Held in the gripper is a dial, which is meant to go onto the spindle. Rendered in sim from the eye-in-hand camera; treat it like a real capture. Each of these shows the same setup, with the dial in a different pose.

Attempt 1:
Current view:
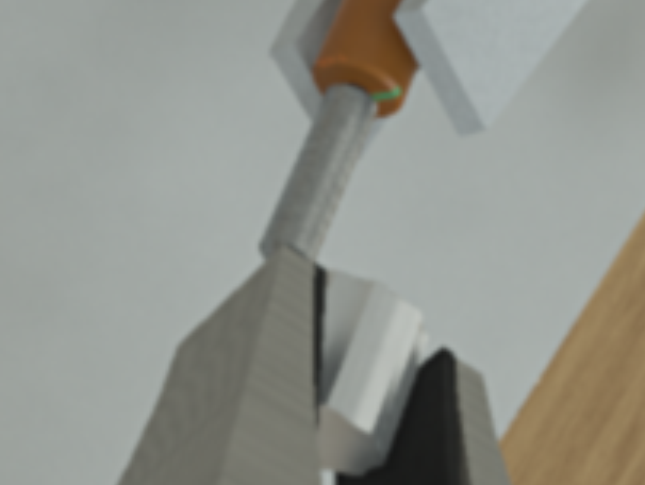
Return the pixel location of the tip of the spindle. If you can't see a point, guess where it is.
[280, 267]
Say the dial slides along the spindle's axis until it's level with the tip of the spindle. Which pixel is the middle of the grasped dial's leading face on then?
[360, 305]
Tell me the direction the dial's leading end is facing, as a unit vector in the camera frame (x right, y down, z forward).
[0.31, -0.79, 0.52]

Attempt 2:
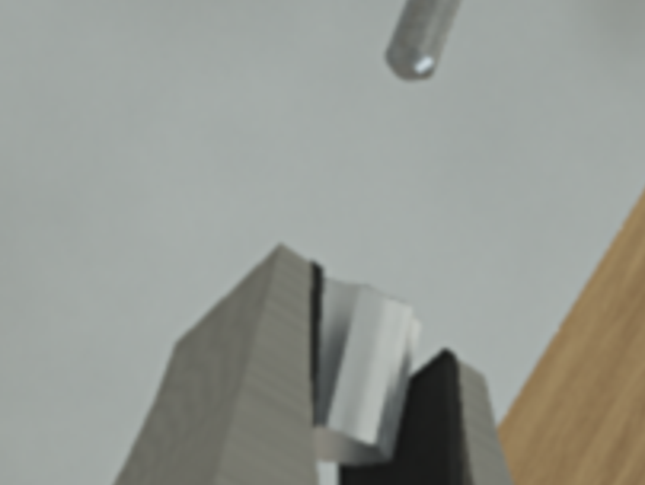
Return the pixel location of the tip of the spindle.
[405, 72]
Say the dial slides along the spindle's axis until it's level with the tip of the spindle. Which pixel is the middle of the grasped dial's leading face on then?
[433, 77]
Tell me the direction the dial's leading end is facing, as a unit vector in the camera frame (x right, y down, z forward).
[0.21, -0.91, 0.35]

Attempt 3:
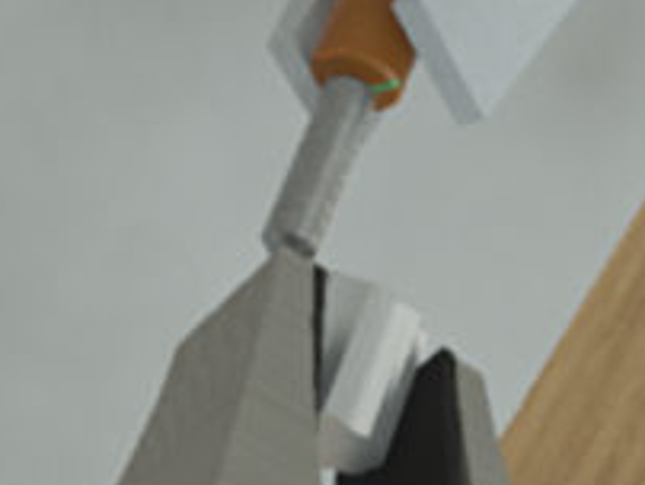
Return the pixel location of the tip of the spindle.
[283, 256]
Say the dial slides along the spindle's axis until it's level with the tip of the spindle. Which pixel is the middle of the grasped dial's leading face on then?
[362, 295]
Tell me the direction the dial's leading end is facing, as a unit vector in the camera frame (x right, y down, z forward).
[0.32, -0.82, 0.48]

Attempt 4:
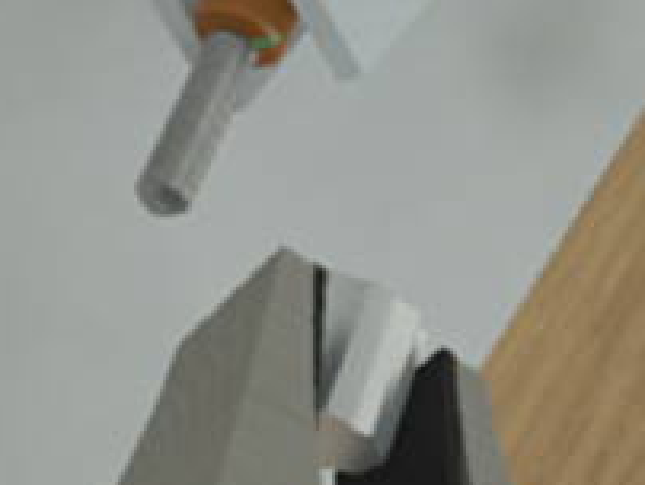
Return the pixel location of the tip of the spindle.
[157, 208]
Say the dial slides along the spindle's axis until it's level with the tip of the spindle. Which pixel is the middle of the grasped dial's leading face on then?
[363, 289]
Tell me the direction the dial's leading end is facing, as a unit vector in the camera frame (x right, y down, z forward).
[0.29, -0.82, 0.48]

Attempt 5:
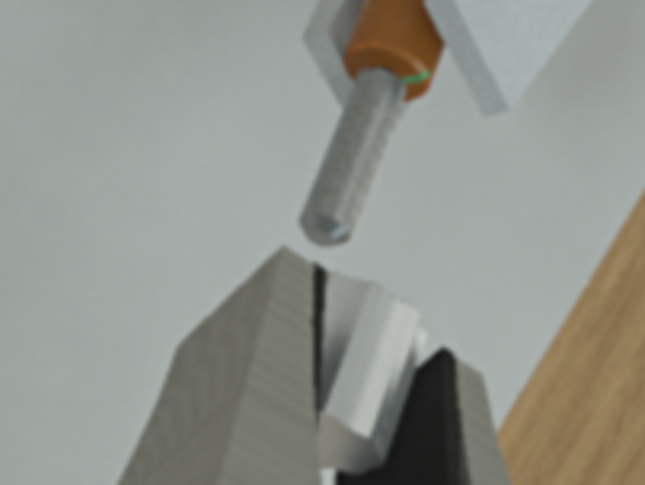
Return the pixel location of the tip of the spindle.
[320, 239]
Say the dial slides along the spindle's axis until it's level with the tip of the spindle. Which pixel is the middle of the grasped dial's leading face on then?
[380, 244]
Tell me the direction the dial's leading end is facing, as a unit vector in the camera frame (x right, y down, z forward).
[0.30, -0.83, 0.47]

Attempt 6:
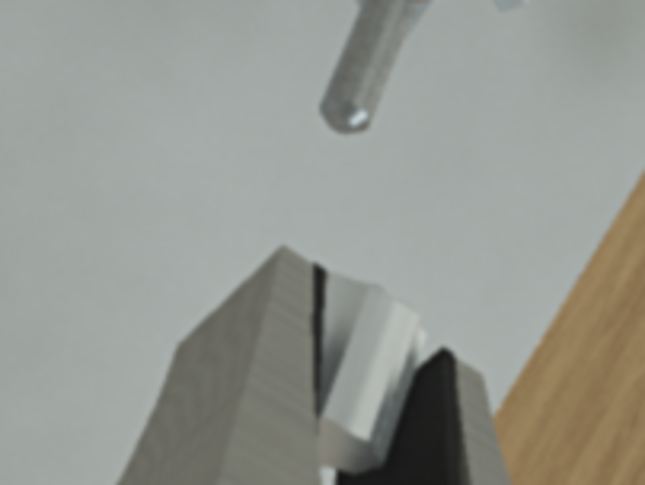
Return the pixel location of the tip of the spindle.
[340, 125]
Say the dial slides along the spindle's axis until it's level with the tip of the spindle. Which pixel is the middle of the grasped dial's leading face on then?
[415, 147]
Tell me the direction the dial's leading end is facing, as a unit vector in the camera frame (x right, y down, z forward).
[0.31, -0.84, 0.45]

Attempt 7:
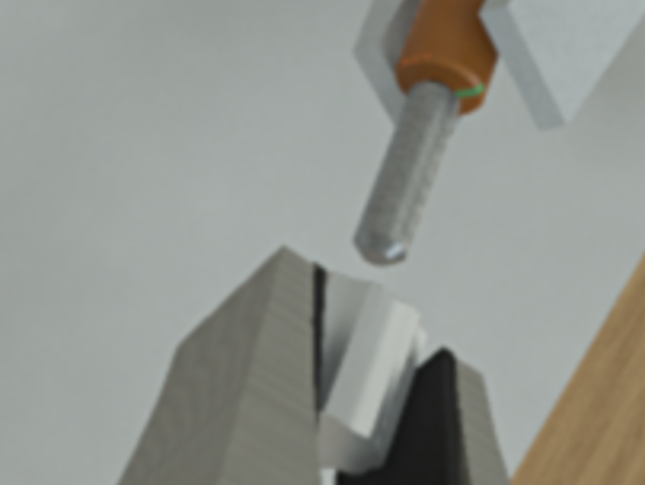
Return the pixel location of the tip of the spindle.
[375, 258]
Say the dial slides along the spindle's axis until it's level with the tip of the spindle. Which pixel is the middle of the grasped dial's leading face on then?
[375, 258]
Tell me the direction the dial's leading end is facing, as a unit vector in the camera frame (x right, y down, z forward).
[0.30, -0.83, 0.47]
